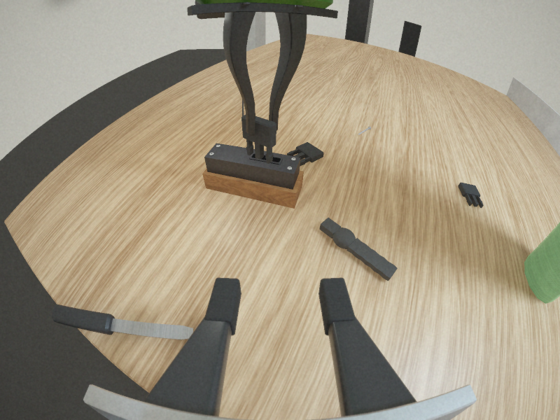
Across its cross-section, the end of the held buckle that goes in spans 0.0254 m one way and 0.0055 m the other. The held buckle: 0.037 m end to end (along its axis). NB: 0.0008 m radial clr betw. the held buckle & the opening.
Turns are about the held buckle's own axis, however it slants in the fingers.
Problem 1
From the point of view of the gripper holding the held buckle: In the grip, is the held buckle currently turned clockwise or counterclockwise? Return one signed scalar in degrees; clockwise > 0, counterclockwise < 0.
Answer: -30.7
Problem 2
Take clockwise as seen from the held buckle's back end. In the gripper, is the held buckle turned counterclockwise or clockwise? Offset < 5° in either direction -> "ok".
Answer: counterclockwise
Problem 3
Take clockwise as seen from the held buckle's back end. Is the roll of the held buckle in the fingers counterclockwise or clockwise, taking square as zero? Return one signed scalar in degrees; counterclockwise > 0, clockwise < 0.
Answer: 30.7
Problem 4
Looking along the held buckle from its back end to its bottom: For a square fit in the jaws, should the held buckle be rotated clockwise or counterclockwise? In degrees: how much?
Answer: 30.7° clockwise
